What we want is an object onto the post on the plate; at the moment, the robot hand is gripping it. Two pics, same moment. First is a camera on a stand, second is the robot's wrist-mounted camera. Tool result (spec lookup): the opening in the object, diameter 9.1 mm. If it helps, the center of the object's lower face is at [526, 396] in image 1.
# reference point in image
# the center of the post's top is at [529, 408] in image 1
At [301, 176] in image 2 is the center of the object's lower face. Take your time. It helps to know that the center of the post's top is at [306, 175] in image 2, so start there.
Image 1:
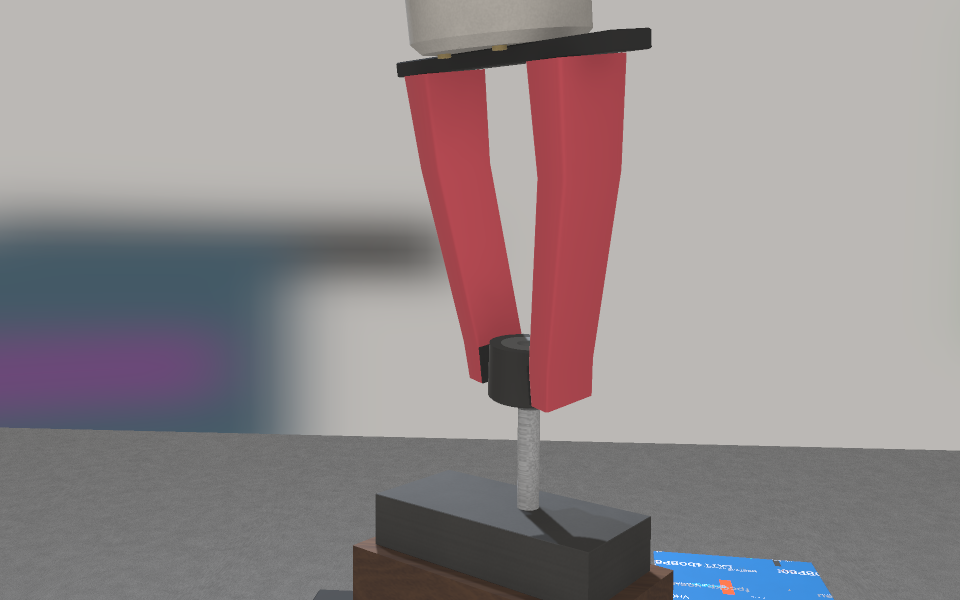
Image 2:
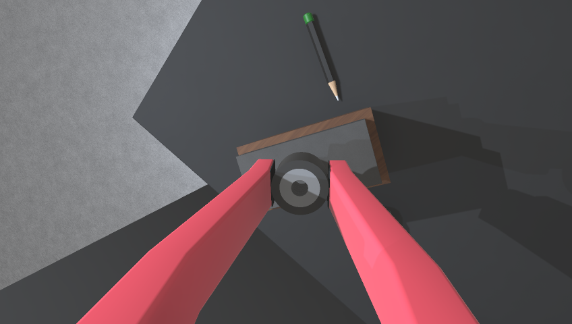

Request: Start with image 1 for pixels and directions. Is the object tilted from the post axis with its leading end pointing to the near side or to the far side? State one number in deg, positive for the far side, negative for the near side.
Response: 8

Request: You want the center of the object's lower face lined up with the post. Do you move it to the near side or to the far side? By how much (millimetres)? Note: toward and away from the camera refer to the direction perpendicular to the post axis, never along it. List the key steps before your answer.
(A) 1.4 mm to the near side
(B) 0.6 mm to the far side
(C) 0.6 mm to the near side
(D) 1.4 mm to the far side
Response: Image 1: leading end at [526, 396], post at [529, 408]
Image 2: leading end at [301, 176], post at [306, 175]
Let g be the gap along the axis, d the offset away from image 1's camera, and s the offset to the right in image 1
s ≈ -1.2 mm
In image 1 it looks 4.7 mm out along the axis: 0.98 g + 0.19 d = 4.7
In image 2 it looks -1.5 mm across the axis (right is positive): -1.0 d + 0.06 s = -1.5
Solving: g = 4.5 mm, d = 1.4 mm
So: A

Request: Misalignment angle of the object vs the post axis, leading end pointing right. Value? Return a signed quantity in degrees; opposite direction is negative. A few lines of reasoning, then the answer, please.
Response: Leading end at [526, 396]
20 mm back along its center line: [528, 347]
If it were straight, that would be at [526, 346]
The difference has a component of 1.5 px right
At about 2.54 px/mm, that's 1.5 / 2.54 = 0.6 mm
Its back end leans asin(0.6 / 20) = 2° that way, so its leading end points left
So: -2

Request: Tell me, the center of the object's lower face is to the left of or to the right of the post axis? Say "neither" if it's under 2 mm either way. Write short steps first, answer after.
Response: Leading end at [526, 396], post at [529, 408]
Gap along the axis ≈ 4.5 mm
Pushed straight on, it lands at [526, 407]
Its miss has a component of 3.0 px left
Scale that way ≈ 2.52 px/mm
Offset = 3.0 / 2.52 = 1.2 mm
So: neither

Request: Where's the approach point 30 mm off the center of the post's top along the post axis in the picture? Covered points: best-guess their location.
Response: [529, 332]

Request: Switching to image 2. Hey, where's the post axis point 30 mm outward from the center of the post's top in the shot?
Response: [296, 187]

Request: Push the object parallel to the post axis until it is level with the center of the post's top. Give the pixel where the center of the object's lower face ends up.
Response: [303, 174]
